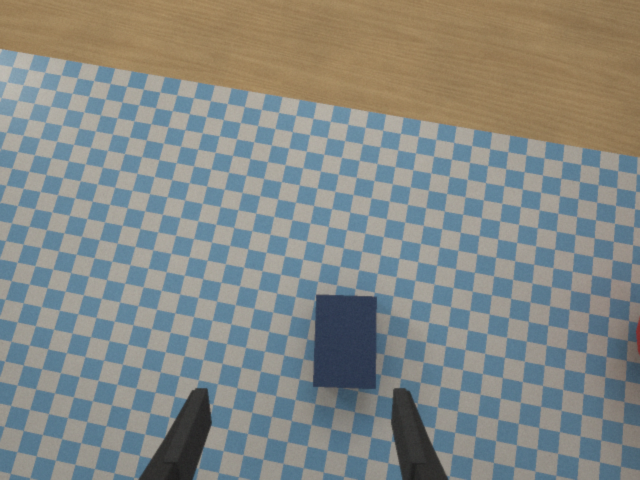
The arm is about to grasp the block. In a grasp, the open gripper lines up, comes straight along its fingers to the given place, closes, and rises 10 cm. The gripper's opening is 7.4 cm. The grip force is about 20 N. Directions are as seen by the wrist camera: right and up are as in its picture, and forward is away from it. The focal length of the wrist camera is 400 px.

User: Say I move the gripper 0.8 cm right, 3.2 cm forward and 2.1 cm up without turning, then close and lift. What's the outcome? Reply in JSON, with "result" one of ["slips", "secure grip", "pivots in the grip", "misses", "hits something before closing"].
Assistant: {"result": "slips"}

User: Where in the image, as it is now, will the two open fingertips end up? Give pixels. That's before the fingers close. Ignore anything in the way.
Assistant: (243, 335) and (395, 335)

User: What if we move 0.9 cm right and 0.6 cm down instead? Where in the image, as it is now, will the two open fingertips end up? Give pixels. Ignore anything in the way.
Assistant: (231, 419) and (412, 420)
